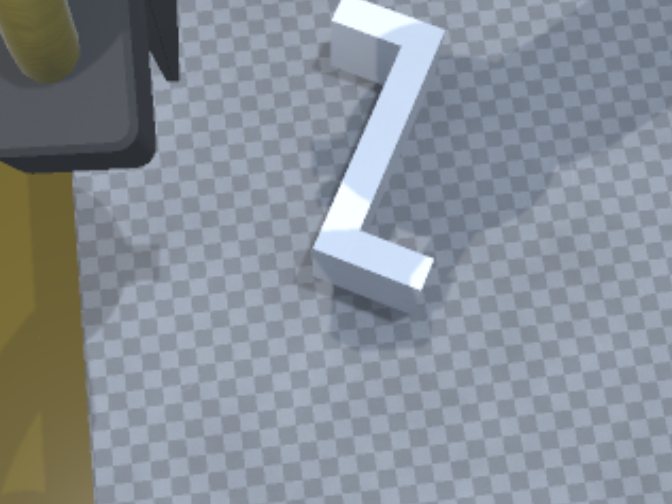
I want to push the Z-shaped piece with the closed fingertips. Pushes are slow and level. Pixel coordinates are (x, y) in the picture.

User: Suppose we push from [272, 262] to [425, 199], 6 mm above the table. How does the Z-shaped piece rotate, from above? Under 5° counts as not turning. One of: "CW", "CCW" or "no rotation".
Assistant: CCW
